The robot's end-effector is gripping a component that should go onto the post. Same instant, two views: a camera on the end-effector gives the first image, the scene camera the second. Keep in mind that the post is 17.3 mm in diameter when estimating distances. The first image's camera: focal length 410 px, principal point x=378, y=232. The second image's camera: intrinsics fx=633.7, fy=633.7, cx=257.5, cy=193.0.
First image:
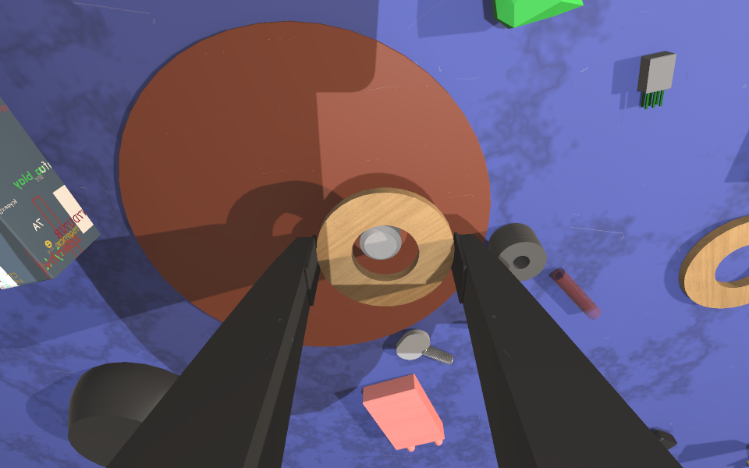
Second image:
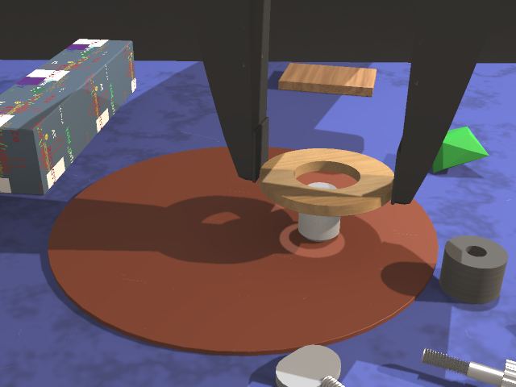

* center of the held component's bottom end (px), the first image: x=385, y=248
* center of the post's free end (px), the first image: x=380, y=245
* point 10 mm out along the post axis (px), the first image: x=380, y=260
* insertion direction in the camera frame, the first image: [0.00, -0.54, 0.84]
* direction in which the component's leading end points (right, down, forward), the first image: [0.01, -0.53, 0.85]
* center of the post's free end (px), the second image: x=321, y=189
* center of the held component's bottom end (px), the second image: x=326, y=184
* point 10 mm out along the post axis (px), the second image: x=322, y=167
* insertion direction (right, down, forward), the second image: [-0.01, 0.88, 0.47]
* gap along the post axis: 2 mm
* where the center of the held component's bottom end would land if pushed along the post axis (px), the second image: x=326, y=189
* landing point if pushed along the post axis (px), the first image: x=385, y=244
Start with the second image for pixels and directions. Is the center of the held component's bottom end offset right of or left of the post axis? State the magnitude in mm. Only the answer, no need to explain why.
2 mm right
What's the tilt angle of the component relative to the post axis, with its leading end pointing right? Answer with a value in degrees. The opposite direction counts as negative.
0
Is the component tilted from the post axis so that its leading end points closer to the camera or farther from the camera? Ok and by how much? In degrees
1 degree closer
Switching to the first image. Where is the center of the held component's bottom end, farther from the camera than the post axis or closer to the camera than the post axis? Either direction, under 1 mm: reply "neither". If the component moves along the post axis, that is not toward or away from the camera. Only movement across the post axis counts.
neither
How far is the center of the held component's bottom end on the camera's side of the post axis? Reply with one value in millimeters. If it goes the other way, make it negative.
1
